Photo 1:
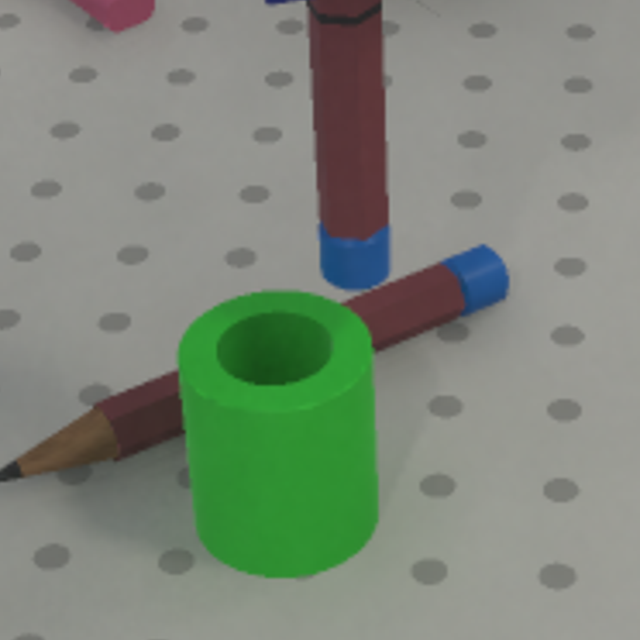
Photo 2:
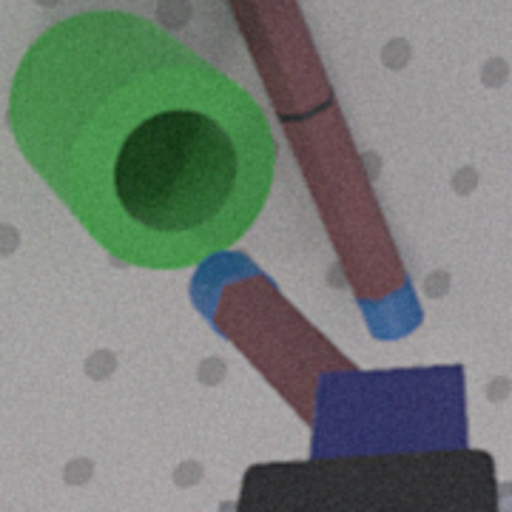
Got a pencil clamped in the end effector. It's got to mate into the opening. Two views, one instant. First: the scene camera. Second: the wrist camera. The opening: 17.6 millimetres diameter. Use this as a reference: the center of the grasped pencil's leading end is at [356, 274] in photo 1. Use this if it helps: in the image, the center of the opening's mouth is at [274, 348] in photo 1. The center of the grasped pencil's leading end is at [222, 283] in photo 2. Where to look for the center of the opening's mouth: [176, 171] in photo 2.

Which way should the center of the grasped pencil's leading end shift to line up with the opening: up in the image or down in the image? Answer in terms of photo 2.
Up
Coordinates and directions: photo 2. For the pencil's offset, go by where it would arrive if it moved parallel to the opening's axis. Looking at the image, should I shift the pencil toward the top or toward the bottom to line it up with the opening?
Shift it toward the top of the image.
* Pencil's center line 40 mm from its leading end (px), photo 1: [345, 41]
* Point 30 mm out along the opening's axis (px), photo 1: [262, 182]
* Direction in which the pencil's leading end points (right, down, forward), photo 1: [0.03, 0.75, 0.66]
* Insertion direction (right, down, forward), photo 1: [0.03, 0.75, 0.66]
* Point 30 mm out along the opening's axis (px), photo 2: [257, 246]
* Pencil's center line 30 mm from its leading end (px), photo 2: [309, 371]
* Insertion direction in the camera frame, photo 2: [-0.47, -0.40, 0.78]
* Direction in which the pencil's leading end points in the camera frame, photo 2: [-0.47, -0.40, 0.78]
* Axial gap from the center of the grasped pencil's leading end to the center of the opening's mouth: 10 mm
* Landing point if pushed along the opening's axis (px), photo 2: [197, 257]
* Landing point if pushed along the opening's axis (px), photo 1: [358, 326]
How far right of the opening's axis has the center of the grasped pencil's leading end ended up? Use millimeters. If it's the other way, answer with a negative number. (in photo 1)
13
